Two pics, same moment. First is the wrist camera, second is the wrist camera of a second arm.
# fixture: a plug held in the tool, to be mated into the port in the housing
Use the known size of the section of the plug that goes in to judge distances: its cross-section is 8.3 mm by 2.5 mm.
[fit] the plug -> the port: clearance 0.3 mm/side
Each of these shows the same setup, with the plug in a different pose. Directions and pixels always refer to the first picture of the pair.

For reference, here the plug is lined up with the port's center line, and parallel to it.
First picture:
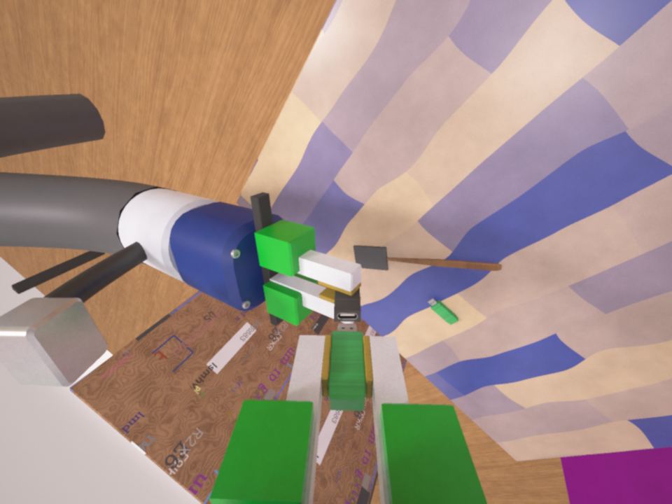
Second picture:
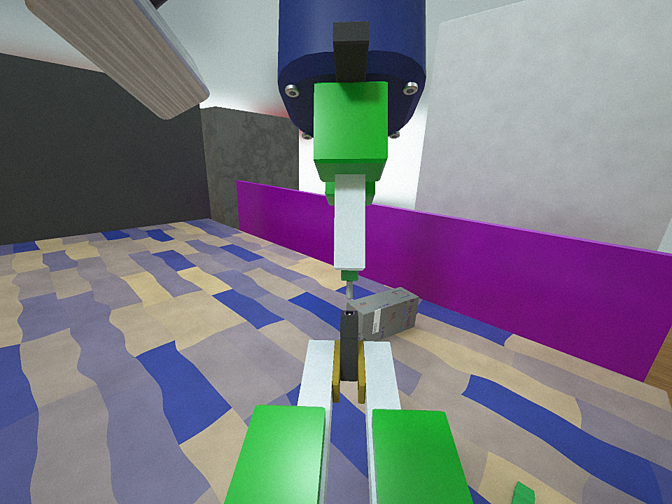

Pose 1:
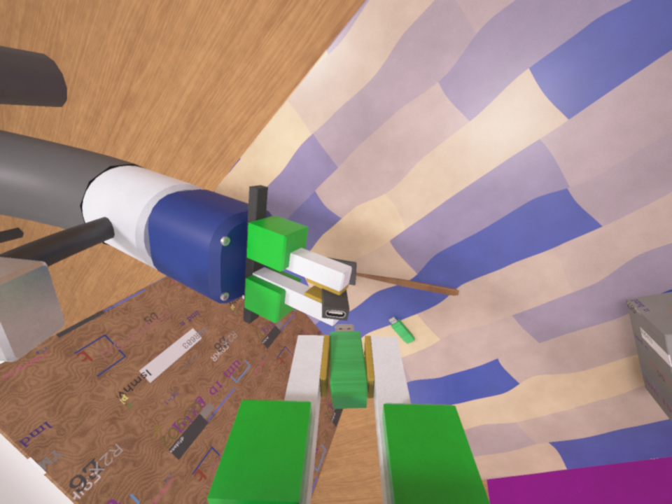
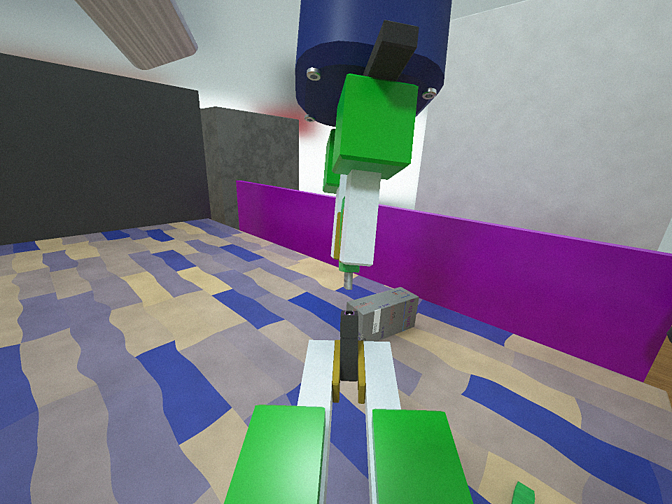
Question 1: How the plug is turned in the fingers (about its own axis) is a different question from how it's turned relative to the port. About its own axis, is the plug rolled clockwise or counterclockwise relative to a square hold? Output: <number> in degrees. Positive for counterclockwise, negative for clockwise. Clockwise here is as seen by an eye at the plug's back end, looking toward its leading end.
0
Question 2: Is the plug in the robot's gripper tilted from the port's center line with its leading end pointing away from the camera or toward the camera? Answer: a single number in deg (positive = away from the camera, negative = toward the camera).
-1
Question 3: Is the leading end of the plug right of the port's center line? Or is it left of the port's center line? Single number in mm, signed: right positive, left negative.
3.5
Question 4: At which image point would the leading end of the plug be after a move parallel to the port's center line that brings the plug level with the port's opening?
(342, 313)
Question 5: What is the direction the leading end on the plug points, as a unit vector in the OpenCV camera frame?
[-0.02, -0.43, 0.90]

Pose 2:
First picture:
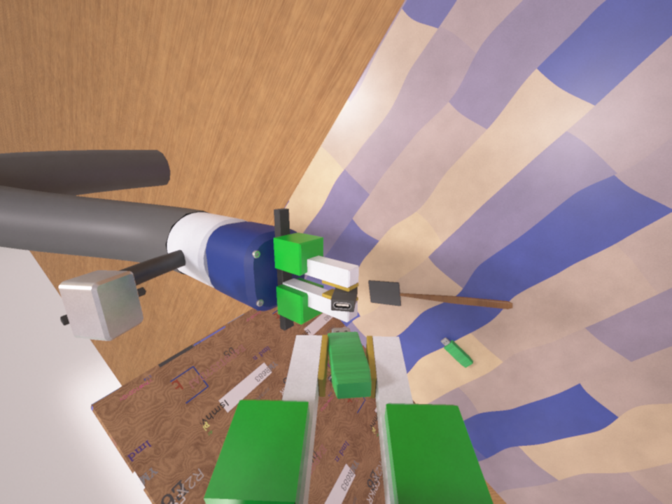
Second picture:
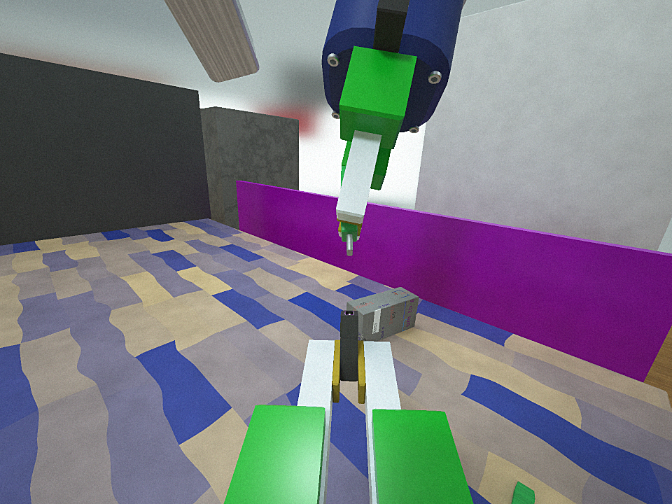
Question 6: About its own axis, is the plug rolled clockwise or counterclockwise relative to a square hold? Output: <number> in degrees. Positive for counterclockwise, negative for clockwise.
-1
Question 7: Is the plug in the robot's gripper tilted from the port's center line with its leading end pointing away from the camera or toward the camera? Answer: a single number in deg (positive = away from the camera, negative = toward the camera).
5
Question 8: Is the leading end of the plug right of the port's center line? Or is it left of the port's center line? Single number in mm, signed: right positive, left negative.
2.5
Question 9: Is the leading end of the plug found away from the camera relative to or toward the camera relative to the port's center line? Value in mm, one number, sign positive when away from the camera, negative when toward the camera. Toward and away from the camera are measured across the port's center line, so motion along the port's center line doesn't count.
-0.6
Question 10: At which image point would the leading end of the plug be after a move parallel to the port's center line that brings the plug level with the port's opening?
(347, 306)
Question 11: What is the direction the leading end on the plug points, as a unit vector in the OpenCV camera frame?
[-0.10, -0.25, 0.96]

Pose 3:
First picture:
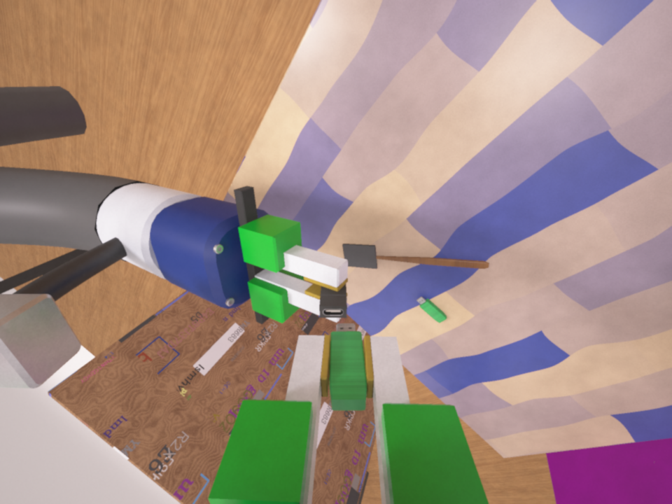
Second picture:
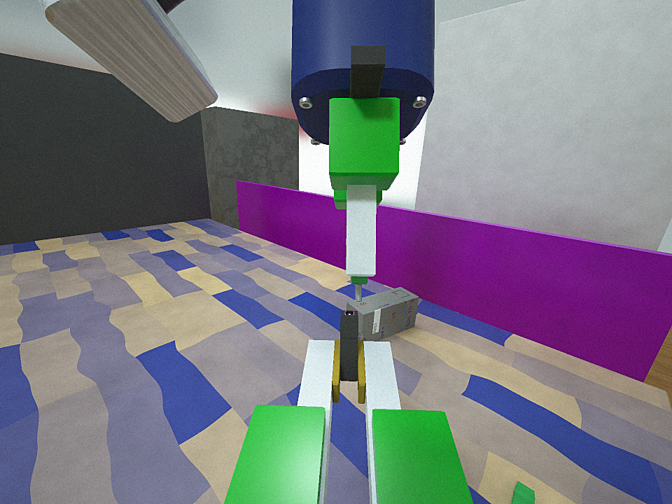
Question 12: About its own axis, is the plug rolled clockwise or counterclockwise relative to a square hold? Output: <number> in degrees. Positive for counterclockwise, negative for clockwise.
0
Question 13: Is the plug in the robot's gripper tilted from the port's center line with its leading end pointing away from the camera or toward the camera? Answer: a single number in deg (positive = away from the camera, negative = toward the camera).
0
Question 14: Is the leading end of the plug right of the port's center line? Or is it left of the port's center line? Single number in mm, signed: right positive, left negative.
5.6
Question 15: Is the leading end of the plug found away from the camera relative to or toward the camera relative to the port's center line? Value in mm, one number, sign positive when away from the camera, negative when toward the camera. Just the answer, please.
3.7
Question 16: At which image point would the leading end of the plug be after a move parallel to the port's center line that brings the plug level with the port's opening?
(345, 318)
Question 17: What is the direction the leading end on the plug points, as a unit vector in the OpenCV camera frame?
[0.00, -0.47, 0.88]
